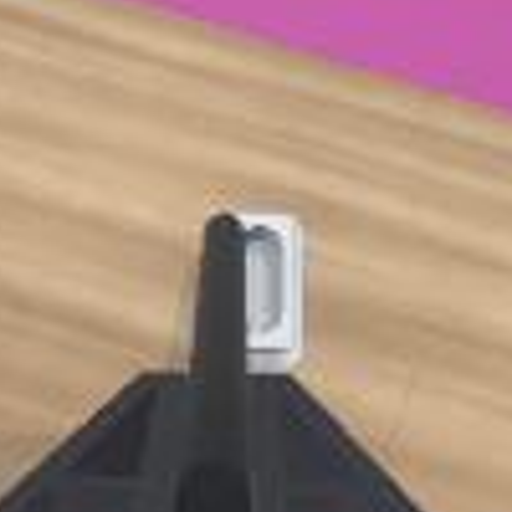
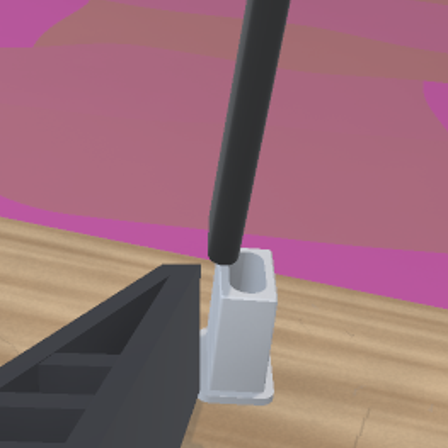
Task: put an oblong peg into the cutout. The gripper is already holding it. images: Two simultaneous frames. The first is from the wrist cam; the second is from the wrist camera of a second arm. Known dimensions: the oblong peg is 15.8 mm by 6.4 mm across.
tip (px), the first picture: [223, 264]
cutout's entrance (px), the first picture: [259, 280]
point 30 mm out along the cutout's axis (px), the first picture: [263, 260]
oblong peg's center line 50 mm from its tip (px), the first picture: [218, 378]
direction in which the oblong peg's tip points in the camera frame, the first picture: [0.02, -0.15, 0.99]
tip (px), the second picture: [223, 235]
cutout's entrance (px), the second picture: [247, 271]
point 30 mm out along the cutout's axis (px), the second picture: [266, 137]
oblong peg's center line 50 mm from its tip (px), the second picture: [258, 48]
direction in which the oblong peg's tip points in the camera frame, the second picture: [-0.20, 0.77, 0.61]
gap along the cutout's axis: 7.0 mm
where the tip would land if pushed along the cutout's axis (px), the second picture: [219, 265]
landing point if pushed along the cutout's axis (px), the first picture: [223, 268]

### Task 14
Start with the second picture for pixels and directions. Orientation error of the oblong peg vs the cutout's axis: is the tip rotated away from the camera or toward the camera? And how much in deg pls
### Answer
away, 21°

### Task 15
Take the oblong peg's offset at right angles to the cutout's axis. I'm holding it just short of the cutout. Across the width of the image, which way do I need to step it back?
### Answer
To the right.

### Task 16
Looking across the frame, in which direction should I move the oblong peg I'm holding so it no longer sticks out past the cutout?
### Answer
To the right.

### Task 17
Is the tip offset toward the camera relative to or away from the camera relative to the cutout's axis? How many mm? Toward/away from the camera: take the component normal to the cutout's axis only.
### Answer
away, 1.0 mm

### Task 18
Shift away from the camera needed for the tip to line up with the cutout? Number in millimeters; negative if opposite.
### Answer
-1.0

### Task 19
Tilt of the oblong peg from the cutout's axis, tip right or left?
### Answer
left

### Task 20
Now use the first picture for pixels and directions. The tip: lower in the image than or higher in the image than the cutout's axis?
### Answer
higher

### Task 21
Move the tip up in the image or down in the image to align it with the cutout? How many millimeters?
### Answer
down, 1.8 mm
